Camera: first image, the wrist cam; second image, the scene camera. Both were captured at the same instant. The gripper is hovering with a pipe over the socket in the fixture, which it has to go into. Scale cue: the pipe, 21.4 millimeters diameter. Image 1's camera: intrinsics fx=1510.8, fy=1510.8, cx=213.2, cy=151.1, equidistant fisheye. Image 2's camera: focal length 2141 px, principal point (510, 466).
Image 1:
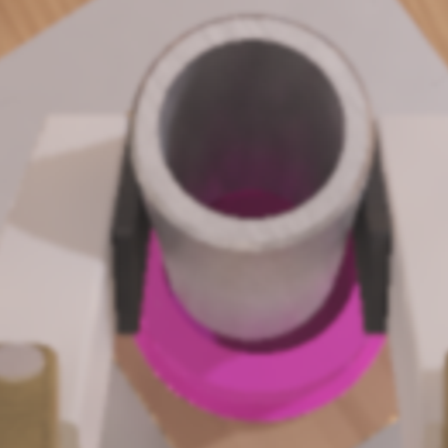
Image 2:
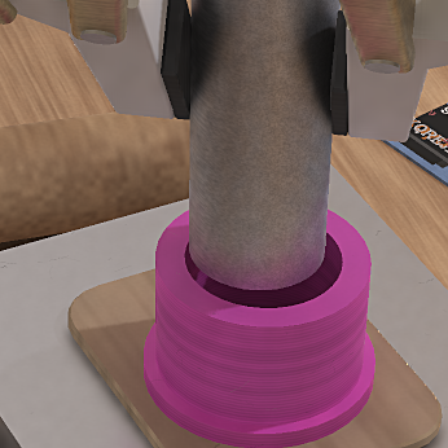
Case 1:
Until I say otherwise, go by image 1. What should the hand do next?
It's lined up and straight, so push it straight in.
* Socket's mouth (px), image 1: (260, 256)
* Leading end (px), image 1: (251, 253)
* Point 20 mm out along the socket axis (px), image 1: (262, 223)
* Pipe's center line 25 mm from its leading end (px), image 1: (251, 211)
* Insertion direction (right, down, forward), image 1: [0.02, 0.25, 0.97]
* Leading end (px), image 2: (257, 247)
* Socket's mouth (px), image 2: (264, 258)
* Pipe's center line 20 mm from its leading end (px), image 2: (260, 143)
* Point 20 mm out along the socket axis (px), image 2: (268, 154)
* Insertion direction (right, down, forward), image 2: [-0.11, 0.72, 0.68]
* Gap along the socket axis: 2.0 mm
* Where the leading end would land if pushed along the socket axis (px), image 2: (256, 257)
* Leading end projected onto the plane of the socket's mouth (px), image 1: (251, 256)
